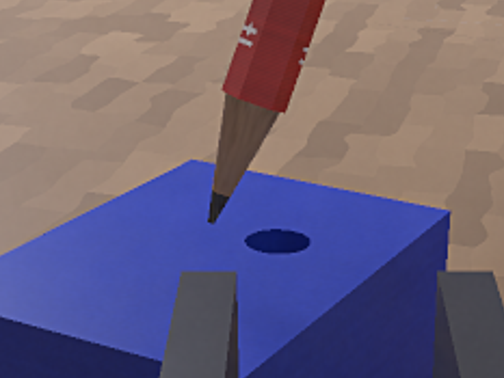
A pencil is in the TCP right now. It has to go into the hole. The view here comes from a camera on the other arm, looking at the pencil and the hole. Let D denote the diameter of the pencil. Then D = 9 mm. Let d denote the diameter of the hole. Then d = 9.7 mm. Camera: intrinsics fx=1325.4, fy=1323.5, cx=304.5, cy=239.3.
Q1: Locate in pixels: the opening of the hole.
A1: (277, 241)

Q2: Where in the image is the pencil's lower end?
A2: (210, 222)

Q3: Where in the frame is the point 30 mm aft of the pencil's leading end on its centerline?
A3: (285, 10)

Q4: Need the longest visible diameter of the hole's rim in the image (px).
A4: 66 px

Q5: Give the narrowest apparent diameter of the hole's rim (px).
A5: 25 px

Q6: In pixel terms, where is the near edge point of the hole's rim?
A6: (278, 254)

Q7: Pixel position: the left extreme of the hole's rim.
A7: (244, 241)

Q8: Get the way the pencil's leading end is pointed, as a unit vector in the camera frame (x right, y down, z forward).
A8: [-0.34, 0.93, 0.15]

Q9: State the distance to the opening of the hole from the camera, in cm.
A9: 19.4 cm

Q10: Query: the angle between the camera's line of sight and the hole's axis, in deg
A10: 68°

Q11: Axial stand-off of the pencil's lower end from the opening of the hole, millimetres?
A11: 8 mm

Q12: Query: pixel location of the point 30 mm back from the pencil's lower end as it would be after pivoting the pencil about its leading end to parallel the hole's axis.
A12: (211, 1)

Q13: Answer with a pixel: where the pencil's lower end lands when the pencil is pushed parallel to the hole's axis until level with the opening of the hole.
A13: (210, 276)

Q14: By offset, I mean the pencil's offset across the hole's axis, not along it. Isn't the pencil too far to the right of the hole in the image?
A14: No

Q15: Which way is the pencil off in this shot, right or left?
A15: It's off to the left.

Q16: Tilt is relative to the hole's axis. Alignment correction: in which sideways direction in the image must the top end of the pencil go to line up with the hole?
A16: Left

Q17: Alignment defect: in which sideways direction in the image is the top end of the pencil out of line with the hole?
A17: Right

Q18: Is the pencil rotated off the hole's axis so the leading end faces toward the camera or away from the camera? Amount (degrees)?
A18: Toward, 12°

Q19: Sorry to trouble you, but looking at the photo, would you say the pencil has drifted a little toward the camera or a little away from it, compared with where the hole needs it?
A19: toward

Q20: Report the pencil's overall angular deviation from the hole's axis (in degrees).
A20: 22°
